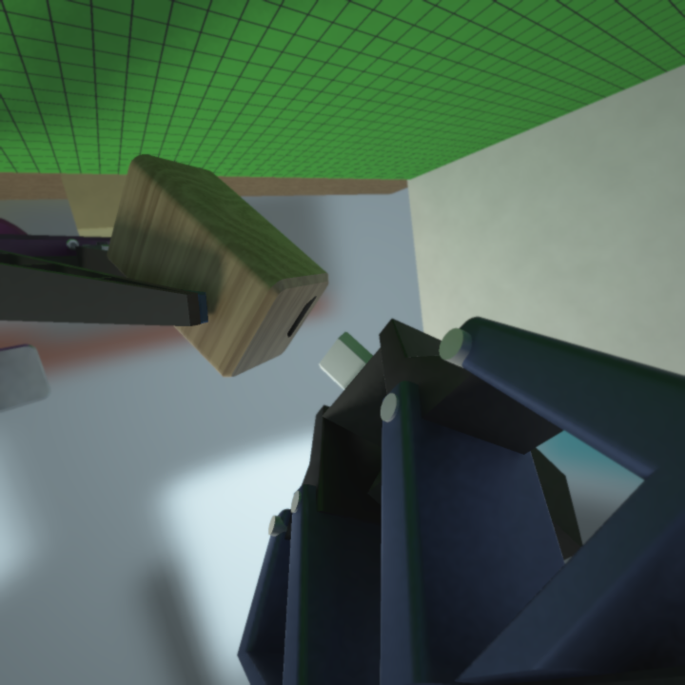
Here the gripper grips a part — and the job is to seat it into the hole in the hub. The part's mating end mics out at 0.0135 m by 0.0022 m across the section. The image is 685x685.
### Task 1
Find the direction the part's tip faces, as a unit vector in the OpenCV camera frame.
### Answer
[-0.73, -0.67, 0.17]
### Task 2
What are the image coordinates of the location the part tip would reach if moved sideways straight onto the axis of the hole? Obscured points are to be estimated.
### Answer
[331, 347]
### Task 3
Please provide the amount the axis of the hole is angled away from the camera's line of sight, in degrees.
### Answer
72 degrees
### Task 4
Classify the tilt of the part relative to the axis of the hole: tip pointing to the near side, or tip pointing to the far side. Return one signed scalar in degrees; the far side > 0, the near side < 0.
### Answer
0
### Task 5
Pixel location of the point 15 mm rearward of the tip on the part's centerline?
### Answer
[372, 389]
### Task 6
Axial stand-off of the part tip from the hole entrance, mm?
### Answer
11.8 mm
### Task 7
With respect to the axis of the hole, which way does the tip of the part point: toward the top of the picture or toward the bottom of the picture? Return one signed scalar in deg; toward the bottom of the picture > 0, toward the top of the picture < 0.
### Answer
0
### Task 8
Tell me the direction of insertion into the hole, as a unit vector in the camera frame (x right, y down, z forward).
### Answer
[-0.73, -0.67, 0.17]
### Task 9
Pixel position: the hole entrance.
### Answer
[299, 318]
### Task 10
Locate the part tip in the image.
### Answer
[330, 350]
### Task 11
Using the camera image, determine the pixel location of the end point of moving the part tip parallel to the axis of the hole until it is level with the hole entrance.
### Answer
[298, 320]
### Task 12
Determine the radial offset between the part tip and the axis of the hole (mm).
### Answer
0.8 mm
